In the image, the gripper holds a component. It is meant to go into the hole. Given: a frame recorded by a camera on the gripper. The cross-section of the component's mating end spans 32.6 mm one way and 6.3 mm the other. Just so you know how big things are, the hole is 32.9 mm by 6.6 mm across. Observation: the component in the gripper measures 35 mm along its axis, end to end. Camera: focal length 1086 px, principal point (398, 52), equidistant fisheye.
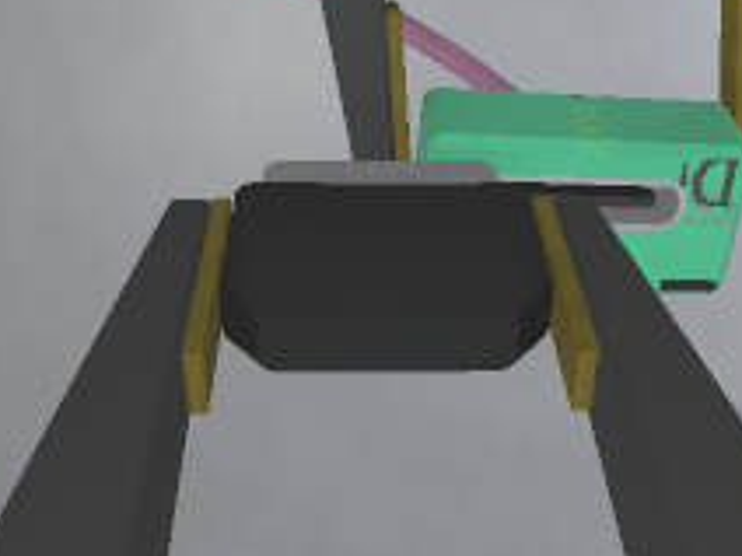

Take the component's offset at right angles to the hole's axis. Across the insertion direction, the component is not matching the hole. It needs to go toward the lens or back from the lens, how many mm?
Back from the lens, 10.9 mm.

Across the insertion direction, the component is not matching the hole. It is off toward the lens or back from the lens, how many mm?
Toward the lens, 10.9 mm.

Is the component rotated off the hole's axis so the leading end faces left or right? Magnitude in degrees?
0°

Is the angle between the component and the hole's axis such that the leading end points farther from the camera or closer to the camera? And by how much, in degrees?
1° closer

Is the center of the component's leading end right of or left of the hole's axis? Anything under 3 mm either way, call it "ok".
left

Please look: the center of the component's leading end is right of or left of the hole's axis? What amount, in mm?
25.7 mm left
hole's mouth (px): (570, 203)
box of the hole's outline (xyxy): [459, 180, 678, 224]
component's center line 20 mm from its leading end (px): (384, 265)
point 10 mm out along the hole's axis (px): (583, 241)
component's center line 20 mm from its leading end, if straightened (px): (384, 262)
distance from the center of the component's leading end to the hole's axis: 27.9 mm
